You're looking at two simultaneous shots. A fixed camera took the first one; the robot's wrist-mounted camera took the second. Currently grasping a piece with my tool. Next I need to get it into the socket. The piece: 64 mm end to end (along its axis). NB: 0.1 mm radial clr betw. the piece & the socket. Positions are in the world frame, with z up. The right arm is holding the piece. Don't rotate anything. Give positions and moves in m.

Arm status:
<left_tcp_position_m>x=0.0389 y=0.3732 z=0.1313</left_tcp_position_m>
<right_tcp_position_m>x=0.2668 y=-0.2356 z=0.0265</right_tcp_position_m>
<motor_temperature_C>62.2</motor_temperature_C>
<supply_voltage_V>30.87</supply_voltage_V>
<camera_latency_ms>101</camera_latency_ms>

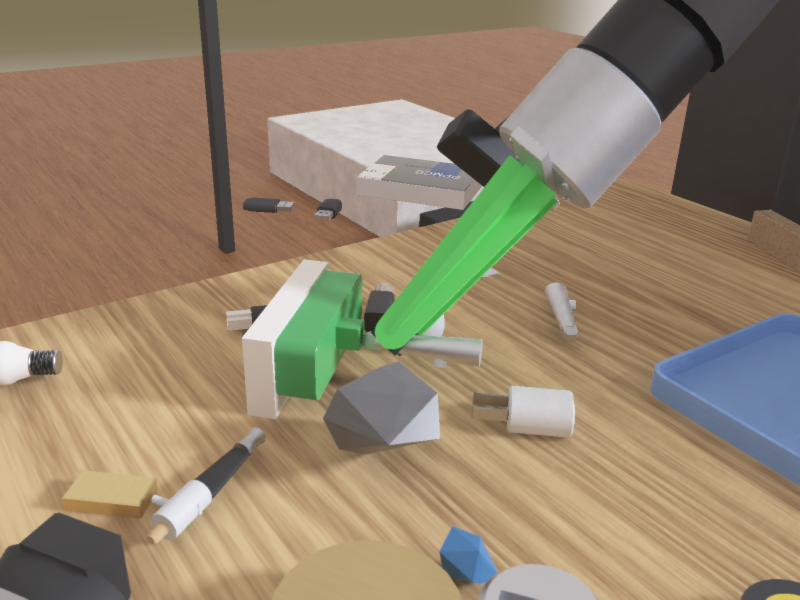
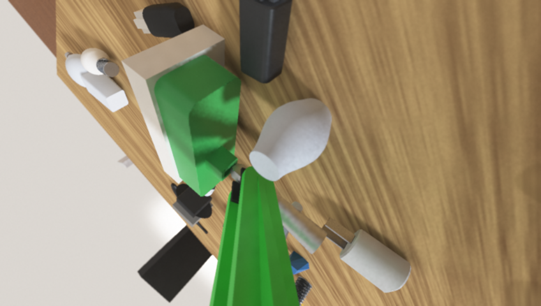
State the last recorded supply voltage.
30.87 V
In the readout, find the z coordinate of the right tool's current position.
0.0265
